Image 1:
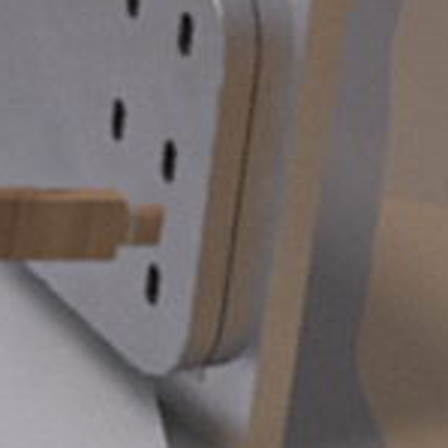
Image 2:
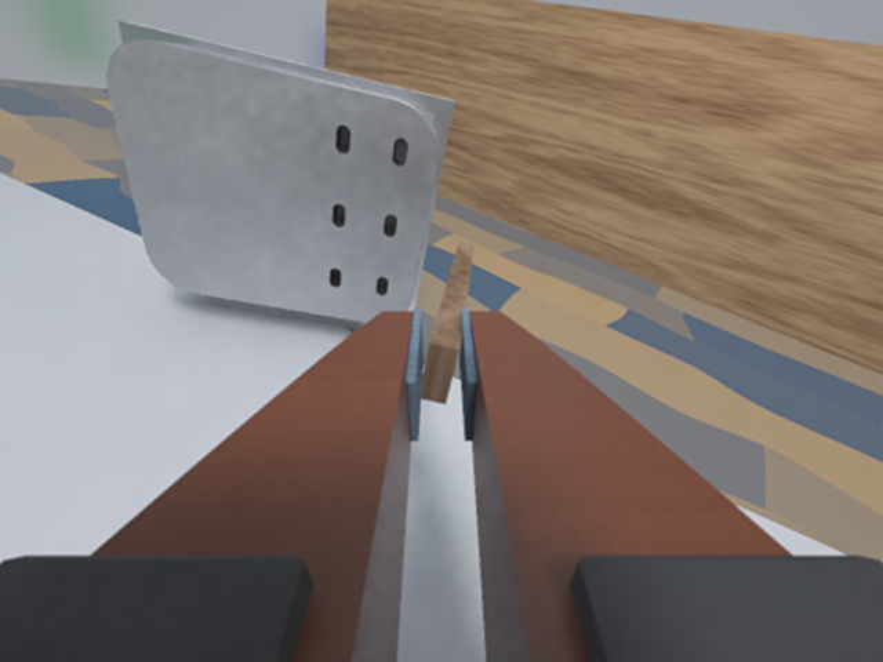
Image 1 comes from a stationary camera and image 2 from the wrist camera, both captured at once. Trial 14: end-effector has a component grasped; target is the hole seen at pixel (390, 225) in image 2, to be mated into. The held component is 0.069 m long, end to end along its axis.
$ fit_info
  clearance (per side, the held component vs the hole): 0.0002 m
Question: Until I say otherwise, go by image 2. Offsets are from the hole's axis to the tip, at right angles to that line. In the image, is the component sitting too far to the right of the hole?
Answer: Yes

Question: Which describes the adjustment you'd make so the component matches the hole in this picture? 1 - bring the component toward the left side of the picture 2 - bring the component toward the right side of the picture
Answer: 1

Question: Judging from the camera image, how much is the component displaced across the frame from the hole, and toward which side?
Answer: 25.5 mm toward the right

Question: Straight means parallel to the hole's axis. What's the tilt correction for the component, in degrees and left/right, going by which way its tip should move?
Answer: 7° left

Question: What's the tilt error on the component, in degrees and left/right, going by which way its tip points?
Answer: 7° right

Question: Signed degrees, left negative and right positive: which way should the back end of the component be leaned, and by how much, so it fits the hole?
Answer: +7°

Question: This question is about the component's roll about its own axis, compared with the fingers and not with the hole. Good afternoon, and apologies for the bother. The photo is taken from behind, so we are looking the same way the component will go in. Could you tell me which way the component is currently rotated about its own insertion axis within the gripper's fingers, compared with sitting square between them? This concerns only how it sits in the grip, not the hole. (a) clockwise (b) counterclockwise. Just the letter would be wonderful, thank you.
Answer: a

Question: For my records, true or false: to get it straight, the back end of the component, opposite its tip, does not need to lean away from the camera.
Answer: False

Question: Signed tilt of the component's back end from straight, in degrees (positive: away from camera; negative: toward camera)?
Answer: -5°
